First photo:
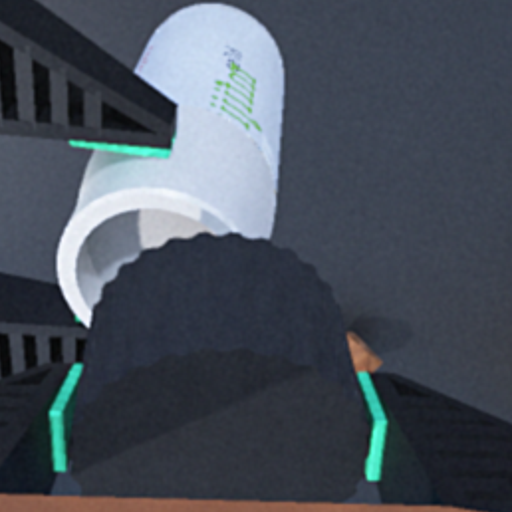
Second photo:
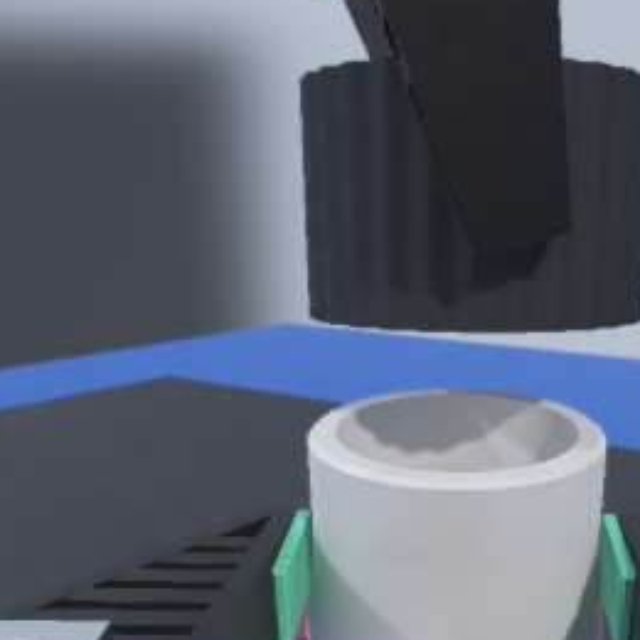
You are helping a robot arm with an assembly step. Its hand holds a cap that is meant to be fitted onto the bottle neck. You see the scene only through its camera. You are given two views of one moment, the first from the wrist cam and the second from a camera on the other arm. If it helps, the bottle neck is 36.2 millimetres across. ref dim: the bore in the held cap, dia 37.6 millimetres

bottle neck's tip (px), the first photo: (157, 283)
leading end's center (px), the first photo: (216, 341)
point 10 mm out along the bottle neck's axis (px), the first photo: (148, 317)
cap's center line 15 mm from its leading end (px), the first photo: (218, 403)
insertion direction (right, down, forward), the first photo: [0.08, -0.65, 0.75]
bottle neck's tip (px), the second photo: (457, 428)
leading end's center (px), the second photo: (475, 316)
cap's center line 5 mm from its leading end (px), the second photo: (476, 276)
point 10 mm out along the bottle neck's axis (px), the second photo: (458, 348)
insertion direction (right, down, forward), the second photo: [-0.02, 0.91, 0.40]
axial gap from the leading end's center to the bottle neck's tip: 1.1 cm
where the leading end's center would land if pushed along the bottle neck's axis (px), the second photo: (474, 401)
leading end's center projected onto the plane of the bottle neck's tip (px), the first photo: (222, 301)
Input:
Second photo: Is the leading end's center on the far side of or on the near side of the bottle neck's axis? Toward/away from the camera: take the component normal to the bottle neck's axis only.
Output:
far side
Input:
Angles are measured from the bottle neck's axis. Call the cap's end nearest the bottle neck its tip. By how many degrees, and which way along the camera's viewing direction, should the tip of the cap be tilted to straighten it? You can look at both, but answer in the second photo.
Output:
7° away from the camera
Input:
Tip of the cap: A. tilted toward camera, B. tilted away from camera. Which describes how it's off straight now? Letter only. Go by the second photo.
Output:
A
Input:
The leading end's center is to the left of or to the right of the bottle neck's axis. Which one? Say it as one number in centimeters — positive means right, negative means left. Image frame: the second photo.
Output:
0.2
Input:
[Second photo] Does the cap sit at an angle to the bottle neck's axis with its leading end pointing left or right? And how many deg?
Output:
0 degrees
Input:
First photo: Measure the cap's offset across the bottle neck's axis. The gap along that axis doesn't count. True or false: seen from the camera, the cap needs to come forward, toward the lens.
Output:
True
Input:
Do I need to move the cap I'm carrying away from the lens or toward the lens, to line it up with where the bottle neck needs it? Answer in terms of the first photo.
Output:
I need to move it toward the lens.
